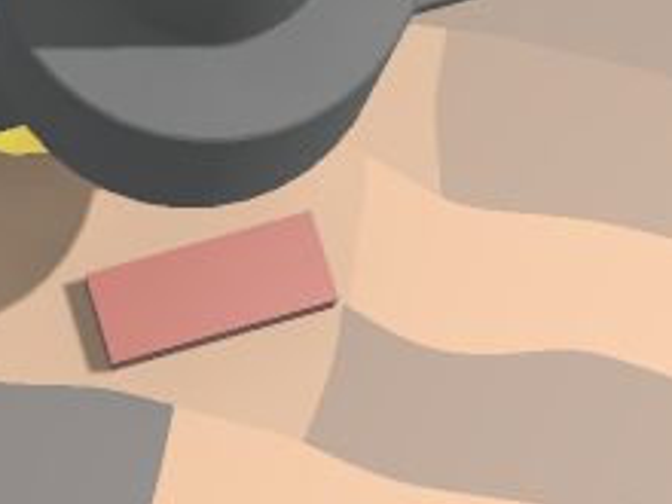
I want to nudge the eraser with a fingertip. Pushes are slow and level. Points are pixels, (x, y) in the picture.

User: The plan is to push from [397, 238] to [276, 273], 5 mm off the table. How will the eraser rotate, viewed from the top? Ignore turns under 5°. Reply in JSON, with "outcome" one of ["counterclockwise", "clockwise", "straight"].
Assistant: {"outcome": "straight"}

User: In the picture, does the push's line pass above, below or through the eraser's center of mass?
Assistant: Through it

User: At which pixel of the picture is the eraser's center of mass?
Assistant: [210, 291]
